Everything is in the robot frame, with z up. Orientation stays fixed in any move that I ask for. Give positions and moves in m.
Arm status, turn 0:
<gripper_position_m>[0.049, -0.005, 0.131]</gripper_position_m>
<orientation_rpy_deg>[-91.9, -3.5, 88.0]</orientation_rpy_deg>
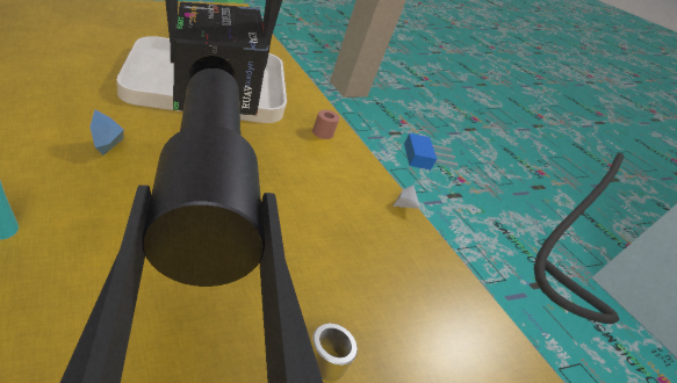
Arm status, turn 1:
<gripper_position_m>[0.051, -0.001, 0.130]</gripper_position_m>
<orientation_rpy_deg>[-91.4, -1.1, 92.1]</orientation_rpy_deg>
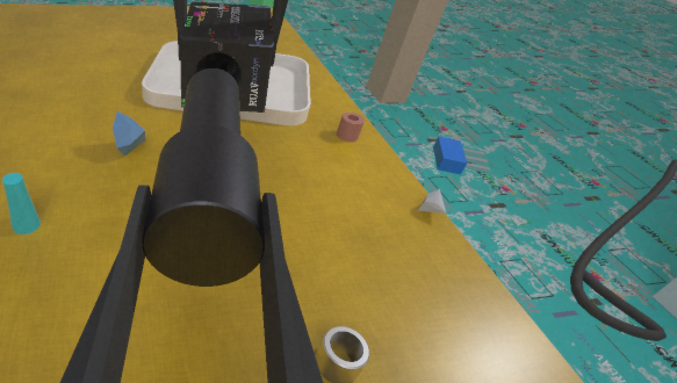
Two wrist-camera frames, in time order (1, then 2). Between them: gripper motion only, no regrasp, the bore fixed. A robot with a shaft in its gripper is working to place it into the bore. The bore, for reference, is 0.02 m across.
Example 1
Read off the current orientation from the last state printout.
[-91.4, -1.1, 92.1]

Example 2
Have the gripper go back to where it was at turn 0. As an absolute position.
[0.049, -0.005, 0.131]
